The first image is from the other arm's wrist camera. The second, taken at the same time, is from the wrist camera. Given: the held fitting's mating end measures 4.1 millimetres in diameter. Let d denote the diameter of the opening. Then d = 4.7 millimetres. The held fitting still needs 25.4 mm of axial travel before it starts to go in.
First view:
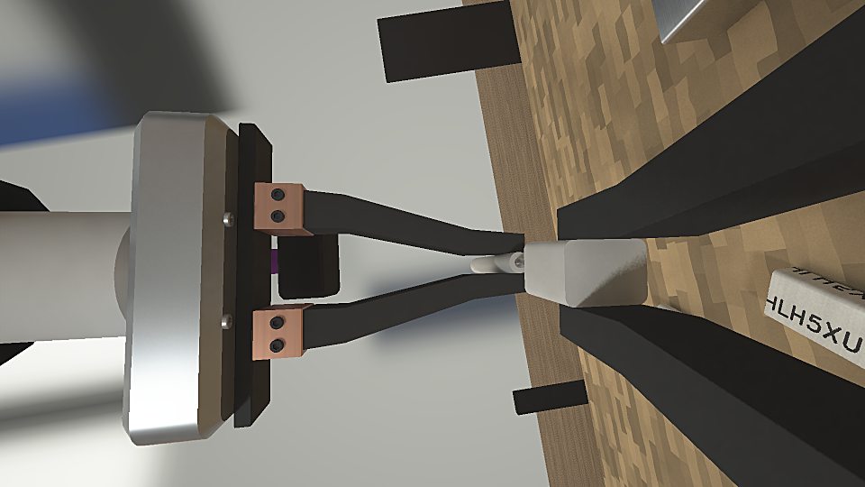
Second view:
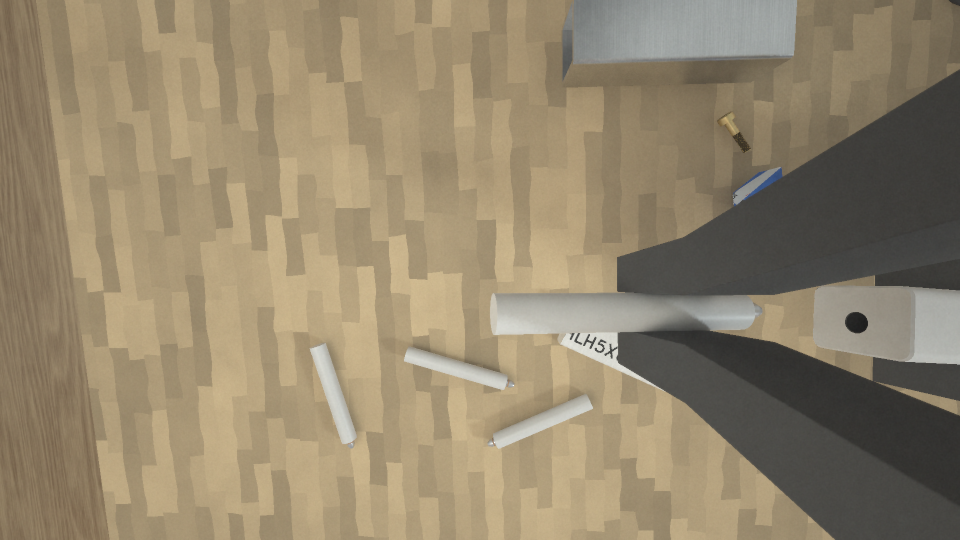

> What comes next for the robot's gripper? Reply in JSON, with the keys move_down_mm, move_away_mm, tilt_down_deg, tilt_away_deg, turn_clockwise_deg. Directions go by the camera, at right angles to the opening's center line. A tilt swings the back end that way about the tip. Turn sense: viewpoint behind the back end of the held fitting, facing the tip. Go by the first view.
{"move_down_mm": 1.4, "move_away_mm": 0.1, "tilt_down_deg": -4, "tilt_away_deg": 1, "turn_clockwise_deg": 0}
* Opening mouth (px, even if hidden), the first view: (557, 269)
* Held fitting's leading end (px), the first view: (524, 262)
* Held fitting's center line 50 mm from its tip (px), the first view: (483, 265)
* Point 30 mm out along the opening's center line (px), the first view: (519, 265)
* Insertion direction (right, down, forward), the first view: [0.15, -0.02, -0.99]
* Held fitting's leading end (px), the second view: (758, 310)
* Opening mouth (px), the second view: (856, 322)
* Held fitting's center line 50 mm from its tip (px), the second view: (546, 313)
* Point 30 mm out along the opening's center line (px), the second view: (739, 315)
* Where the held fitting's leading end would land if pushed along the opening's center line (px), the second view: (855, 316)
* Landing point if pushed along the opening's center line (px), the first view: (557, 265)
